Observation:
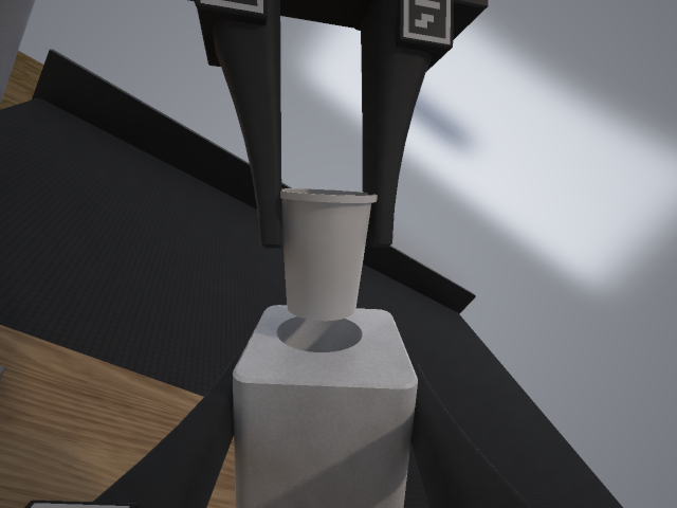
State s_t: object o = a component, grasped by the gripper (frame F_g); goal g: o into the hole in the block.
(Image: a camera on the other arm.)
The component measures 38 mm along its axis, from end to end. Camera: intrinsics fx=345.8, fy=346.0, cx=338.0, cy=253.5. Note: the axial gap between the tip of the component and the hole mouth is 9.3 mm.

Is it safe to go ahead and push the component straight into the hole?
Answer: Yes. It's lined up and straight, so guide it straight in.
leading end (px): (321, 306)
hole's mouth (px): (319, 331)
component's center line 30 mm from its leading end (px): (325, 217)
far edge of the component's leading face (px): (322, 295)
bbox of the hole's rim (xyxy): [276, 314, 362, 352]
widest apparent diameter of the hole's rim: 86 px
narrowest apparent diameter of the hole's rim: 38 px
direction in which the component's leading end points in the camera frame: [-0.05, 0.97, 0.22]
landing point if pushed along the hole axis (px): (320, 332)
